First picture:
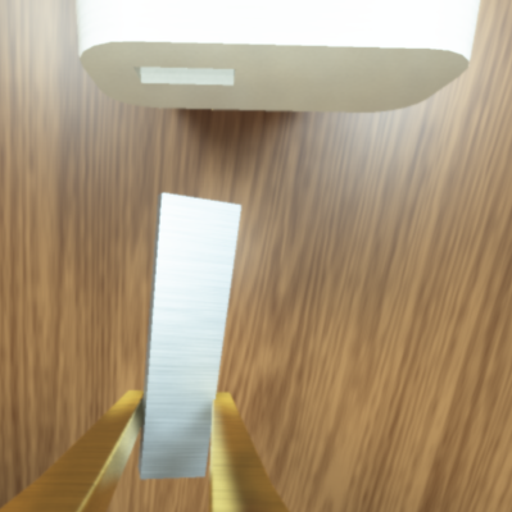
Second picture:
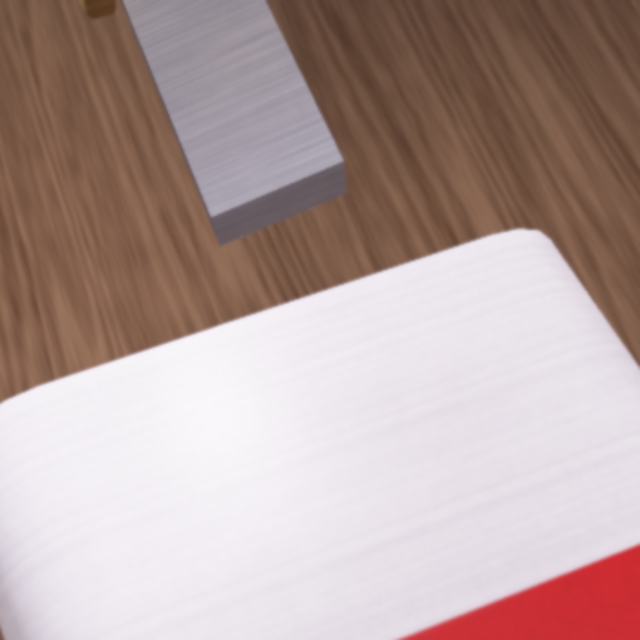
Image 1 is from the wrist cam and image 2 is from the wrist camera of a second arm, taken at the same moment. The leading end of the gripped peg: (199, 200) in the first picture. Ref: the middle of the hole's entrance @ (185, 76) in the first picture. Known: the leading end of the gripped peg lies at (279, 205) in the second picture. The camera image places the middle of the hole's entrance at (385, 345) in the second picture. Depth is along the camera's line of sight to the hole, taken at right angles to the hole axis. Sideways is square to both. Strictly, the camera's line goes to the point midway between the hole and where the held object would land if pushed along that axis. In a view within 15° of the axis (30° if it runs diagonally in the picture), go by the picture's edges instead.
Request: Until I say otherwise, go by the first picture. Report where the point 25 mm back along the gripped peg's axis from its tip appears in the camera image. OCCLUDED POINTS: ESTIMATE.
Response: (188, 308)
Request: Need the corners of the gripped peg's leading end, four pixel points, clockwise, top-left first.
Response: (158, 194), (162, 193), (241, 205), (232, 206)
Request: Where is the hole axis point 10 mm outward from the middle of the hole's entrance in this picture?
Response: (185, 129)
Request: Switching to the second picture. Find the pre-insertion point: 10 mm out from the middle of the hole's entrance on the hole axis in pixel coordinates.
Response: (348, 283)
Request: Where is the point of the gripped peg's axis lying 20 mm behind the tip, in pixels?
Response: (232, 97)
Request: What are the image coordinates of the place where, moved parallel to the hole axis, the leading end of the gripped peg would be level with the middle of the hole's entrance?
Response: (363, 350)
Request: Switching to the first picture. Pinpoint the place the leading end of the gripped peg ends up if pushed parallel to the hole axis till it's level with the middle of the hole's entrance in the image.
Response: (200, 75)
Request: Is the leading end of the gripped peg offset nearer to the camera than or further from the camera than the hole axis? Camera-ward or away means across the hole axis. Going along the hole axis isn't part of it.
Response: nearer
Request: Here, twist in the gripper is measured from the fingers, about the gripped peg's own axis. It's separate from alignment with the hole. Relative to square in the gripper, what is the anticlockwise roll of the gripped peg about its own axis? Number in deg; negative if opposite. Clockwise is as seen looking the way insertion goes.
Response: -16
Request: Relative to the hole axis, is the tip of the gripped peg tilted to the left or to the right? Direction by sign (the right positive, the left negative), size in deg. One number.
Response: 6
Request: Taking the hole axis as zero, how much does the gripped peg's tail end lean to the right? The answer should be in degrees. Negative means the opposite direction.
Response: -6
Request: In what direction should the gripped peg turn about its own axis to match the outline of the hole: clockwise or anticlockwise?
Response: anticlockwise
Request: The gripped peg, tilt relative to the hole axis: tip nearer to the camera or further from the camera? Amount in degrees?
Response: nearer, 1°
